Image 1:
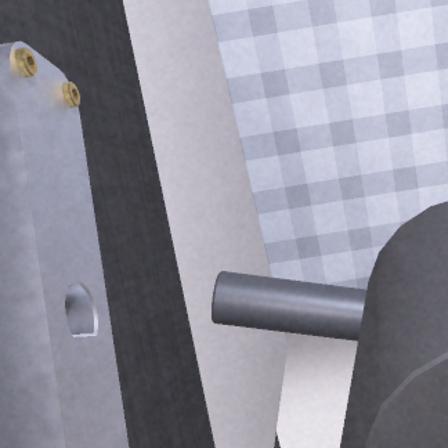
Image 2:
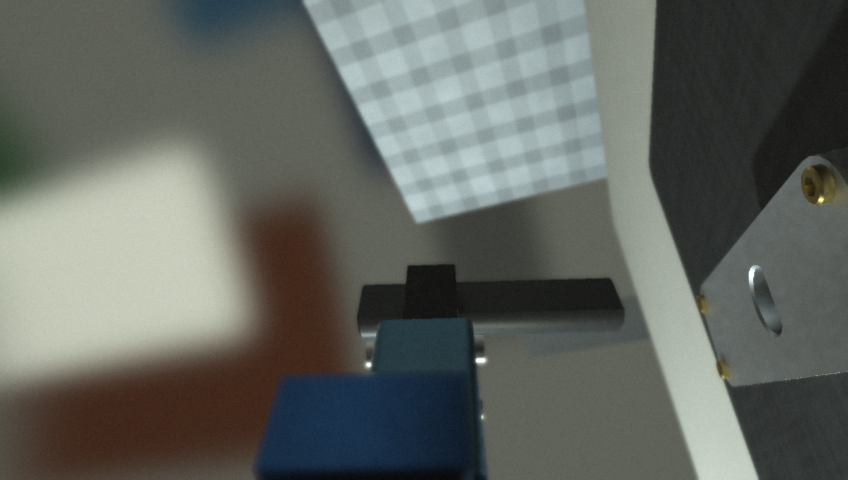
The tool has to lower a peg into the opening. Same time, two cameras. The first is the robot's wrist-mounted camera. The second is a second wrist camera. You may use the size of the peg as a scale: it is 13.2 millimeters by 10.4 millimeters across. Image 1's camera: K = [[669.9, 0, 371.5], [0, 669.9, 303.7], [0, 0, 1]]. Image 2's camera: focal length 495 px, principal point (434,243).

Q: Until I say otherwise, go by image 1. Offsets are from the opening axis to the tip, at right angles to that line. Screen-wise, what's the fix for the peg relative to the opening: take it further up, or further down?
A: Take it further up on the screen.
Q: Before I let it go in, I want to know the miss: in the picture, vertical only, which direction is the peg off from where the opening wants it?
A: Down
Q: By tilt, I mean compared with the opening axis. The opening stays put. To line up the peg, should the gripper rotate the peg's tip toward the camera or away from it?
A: Rotate the tip 5° away from the camera.
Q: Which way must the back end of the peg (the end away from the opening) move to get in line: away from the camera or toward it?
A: Toward it
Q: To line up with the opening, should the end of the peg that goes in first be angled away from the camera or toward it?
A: away
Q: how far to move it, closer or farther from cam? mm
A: closer, 4.8 mm
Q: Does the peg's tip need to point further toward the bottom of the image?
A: Yes
